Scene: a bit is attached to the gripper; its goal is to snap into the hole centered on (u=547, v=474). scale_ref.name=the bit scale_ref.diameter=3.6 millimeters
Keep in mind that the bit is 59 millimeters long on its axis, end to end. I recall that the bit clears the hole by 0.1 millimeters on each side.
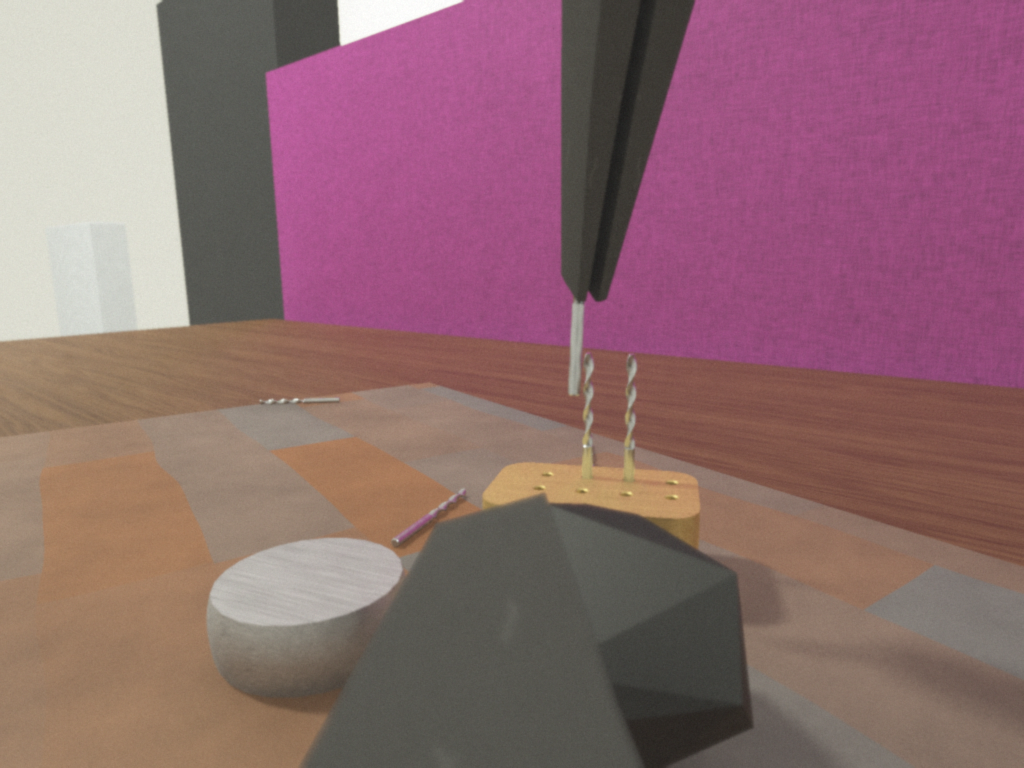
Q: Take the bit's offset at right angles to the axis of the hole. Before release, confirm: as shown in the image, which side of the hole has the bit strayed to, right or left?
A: Right
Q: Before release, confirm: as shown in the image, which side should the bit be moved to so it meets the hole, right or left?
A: Left
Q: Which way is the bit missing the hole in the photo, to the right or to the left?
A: It's missing it to the right.
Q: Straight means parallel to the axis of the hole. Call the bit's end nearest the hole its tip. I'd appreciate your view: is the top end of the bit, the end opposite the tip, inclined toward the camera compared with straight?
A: No
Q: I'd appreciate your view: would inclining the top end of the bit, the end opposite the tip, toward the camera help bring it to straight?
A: Yes
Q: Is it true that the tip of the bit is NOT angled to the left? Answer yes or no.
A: no
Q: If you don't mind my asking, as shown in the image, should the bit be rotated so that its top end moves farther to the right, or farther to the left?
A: Its top end should move 3° farther to the left.
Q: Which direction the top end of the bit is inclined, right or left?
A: It is inclined to the right.
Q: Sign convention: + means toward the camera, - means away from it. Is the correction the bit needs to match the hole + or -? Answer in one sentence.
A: The correction is -.
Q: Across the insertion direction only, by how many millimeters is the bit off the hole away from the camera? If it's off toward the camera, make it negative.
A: -38.6 mm
